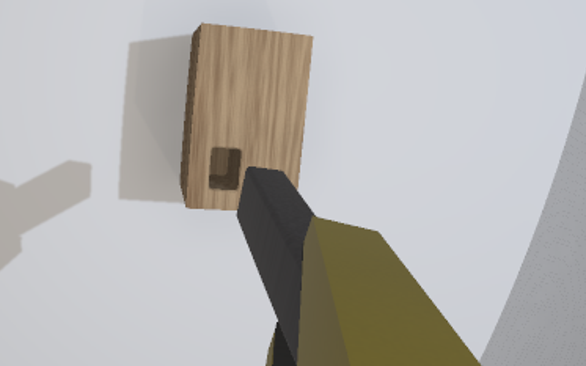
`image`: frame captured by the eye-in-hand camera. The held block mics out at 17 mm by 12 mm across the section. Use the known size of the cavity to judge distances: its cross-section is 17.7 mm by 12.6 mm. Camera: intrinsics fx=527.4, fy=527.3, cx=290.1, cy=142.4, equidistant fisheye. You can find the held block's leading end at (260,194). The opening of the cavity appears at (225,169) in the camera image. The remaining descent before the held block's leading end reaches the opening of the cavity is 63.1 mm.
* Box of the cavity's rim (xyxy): [208, 147, 241, 190]
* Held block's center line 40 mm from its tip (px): (293,256)
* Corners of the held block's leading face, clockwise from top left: (248,167), (282,172), (271,219), (238,215)
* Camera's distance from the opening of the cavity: 22.0 cm
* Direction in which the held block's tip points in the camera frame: [-0.25, -0.27, 0.93]
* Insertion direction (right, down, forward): [-0.25, -0.12, 0.96]
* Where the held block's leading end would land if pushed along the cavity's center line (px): (230,161)
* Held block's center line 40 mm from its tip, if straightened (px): (294,231)

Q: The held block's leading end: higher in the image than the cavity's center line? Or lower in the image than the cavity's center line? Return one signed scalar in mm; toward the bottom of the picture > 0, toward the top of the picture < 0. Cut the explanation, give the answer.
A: -3.2

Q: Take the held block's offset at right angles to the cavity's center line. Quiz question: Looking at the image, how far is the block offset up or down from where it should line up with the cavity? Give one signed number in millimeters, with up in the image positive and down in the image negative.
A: +3.2 mm

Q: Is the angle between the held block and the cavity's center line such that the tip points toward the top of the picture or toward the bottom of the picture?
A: Up

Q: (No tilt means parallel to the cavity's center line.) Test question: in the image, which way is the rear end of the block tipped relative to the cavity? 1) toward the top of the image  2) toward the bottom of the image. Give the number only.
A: 2

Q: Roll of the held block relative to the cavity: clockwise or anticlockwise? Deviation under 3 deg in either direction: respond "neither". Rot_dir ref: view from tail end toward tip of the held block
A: Clockwise

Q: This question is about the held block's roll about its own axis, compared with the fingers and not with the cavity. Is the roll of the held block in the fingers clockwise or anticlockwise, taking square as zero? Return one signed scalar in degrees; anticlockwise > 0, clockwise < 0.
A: 0

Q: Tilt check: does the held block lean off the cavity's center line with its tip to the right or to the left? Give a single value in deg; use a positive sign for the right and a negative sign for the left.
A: 0

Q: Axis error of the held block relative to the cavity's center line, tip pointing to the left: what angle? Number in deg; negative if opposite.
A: 0
